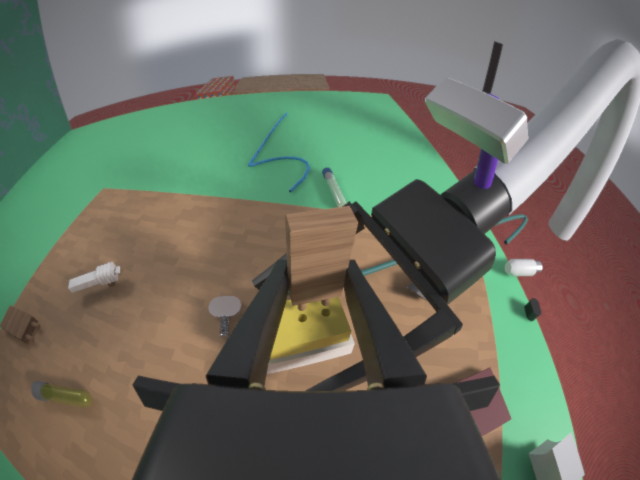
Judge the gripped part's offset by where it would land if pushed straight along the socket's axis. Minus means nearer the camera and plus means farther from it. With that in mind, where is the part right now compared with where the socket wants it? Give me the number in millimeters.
+5.9 mm
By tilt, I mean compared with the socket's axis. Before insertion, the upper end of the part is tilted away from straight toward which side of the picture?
Right
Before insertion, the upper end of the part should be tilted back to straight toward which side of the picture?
Left
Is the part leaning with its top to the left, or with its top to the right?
Top to the right
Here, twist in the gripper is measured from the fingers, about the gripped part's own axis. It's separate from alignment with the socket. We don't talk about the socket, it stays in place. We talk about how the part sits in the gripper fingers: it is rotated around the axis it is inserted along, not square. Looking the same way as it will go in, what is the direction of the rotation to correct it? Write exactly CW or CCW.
CW
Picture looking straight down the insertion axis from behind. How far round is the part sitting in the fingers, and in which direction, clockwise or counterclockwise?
15° counterclockwise
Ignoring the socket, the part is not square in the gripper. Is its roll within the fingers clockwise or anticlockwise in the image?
Anticlockwise
